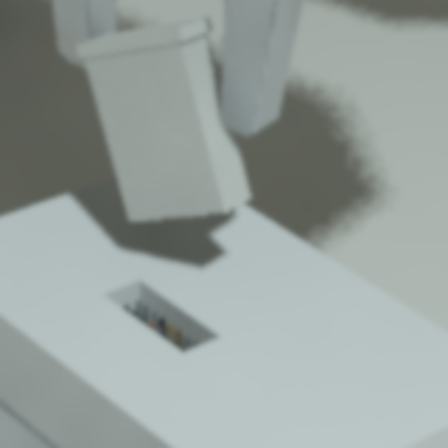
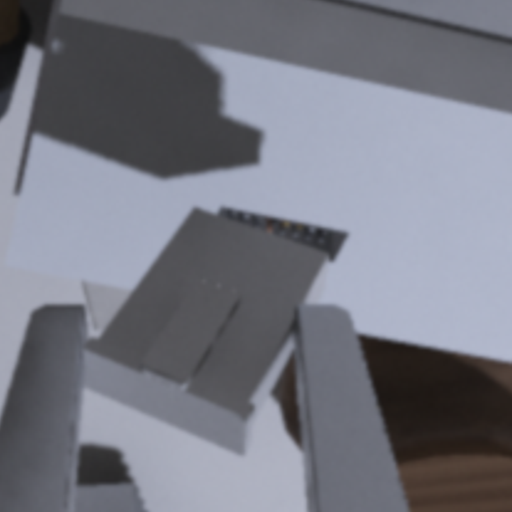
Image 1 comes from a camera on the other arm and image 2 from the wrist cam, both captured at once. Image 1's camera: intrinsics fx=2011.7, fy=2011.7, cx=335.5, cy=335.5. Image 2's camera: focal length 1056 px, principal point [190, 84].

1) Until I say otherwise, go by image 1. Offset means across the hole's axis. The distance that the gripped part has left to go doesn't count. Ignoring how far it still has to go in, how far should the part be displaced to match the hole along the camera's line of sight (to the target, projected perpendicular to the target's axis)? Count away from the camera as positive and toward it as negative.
-10.7 mm
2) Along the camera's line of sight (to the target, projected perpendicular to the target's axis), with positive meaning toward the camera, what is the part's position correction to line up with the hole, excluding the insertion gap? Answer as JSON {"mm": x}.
{"mm": 10.7}
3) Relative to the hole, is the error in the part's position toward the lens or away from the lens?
Away from the lens
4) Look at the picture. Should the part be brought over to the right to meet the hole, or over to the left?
left
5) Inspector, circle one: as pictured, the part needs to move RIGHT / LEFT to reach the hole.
Left
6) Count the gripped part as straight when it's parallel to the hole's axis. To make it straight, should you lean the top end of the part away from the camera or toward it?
toward
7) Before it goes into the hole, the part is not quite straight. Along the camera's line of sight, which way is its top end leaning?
Away from the camera
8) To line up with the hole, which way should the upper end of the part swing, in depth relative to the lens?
Toward the lens
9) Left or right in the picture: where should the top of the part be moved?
Right
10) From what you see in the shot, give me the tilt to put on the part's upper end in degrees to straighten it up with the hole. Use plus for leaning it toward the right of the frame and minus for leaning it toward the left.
16°
